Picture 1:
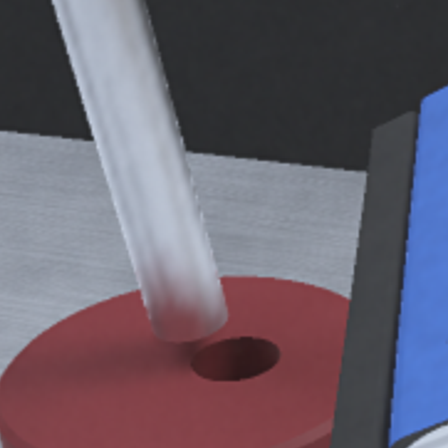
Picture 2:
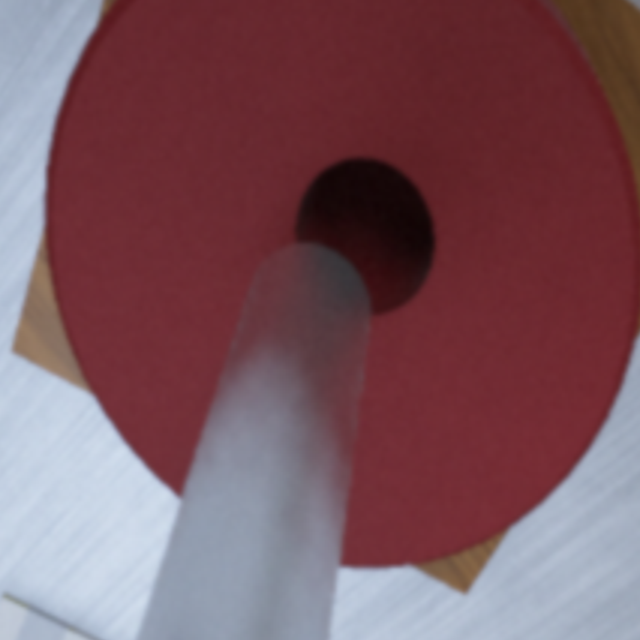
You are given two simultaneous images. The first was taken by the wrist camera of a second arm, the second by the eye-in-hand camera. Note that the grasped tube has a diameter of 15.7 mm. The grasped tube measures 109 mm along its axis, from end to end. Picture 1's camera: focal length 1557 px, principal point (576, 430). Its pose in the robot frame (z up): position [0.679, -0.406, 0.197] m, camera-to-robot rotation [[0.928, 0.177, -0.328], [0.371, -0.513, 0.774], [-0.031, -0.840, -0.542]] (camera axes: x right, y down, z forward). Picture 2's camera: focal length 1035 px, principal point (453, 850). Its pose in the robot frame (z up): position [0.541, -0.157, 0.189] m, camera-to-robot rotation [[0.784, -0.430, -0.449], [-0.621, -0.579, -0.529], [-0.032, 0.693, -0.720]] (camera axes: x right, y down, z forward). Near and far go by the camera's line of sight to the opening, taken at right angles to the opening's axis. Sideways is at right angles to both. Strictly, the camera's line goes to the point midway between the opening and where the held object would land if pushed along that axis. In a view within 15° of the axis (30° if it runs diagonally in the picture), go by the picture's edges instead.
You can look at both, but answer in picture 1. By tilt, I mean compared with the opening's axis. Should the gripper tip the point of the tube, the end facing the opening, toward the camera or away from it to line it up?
Toward the camera
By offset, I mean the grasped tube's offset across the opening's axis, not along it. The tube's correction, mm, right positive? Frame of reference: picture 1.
8 mm
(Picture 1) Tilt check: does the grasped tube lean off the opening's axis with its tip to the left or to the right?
right
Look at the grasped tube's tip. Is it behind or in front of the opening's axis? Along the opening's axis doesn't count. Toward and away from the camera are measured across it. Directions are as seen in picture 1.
behind
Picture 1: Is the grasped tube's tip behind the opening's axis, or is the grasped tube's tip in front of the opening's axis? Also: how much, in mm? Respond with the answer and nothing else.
behind, 5 mm
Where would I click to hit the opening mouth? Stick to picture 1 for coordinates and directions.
(236, 358)
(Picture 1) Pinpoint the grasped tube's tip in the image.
(190, 321)
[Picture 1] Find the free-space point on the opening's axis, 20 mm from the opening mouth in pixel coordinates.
(221, 272)
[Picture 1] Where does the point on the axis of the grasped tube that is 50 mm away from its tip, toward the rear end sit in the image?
(126, 96)
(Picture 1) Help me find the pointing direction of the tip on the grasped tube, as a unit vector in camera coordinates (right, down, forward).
[0.09, 0.80, 0.60]
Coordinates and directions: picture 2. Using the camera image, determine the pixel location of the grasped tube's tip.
(310, 309)
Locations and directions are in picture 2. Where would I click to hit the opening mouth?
(365, 240)
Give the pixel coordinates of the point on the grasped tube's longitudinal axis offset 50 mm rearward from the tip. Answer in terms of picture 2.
(263, 518)
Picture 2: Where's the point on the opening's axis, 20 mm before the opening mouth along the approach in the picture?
(349, 286)
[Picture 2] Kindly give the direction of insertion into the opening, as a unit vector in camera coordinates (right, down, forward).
[0.03, -0.69, 0.72]
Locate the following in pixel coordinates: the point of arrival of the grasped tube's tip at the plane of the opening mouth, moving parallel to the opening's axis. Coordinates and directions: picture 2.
(317, 291)
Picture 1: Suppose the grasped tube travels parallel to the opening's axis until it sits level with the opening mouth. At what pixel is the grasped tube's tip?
(196, 353)
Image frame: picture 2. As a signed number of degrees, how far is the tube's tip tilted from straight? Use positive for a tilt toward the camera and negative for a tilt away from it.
+4°
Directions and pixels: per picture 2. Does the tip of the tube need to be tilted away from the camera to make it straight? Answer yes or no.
yes
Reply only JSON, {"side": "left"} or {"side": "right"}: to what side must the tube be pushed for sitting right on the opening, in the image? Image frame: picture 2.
{"side": "right"}
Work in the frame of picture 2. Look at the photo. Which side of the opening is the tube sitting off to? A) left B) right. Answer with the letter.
A
